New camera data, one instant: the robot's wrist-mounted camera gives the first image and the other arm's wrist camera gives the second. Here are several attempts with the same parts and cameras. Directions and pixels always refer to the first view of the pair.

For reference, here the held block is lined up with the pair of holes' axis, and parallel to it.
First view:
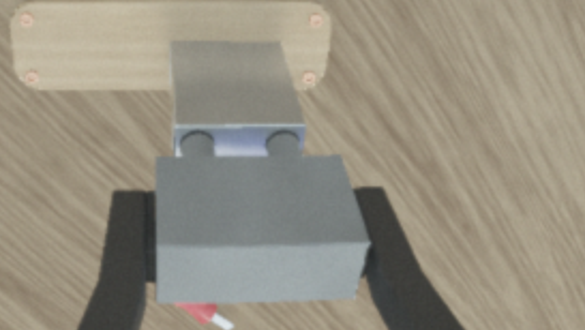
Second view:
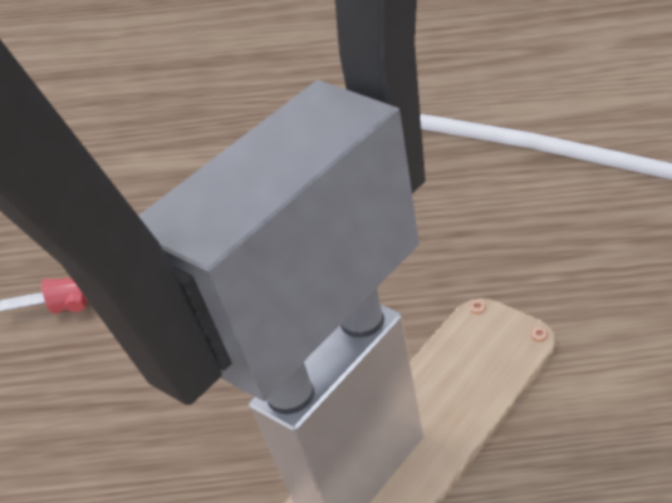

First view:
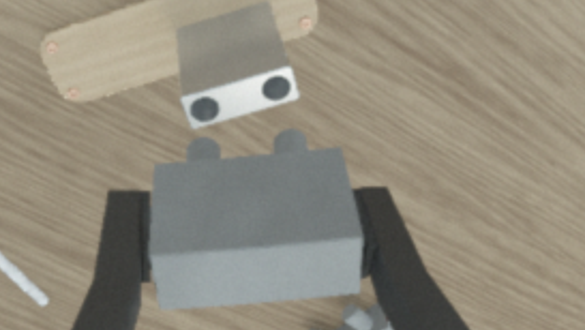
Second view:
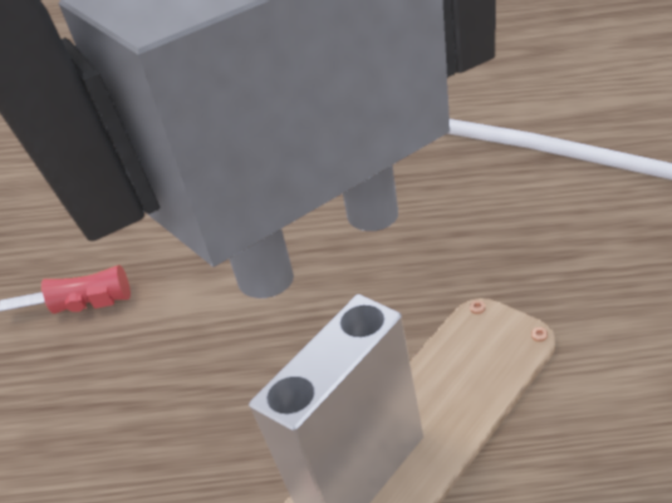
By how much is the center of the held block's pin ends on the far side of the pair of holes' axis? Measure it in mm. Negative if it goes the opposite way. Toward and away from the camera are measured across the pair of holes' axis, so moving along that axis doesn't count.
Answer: -7.1
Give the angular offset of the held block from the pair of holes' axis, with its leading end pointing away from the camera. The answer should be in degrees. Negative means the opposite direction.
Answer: 0
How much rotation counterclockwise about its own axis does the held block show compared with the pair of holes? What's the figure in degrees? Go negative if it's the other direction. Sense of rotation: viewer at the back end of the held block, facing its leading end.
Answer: -11
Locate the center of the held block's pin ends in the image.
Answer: (246, 145)
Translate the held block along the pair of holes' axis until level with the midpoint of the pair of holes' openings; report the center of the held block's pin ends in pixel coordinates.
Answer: (234, 79)
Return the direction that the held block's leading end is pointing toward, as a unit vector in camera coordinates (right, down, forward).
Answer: [0.05, -0.55, 0.83]
